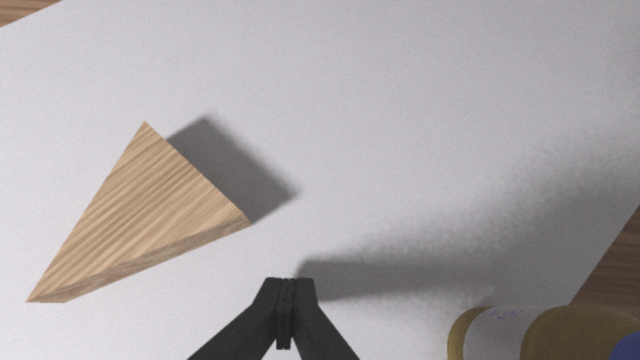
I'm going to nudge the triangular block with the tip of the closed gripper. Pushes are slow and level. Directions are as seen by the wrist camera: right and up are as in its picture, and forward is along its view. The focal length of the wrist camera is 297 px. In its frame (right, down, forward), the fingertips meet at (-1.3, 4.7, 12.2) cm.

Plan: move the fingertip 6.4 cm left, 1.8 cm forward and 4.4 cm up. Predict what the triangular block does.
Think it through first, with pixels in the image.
The push goes from (289, 294) to (156, 186).
In the image, it goes mostly left.
The center of mass is at (153, 211).
The push's line passes above the center of mass.
Pushing left, above the center of mass, turns it counterclockwise.
Answer: It slides, and turns counterclockwise by about 45° (seen from above).
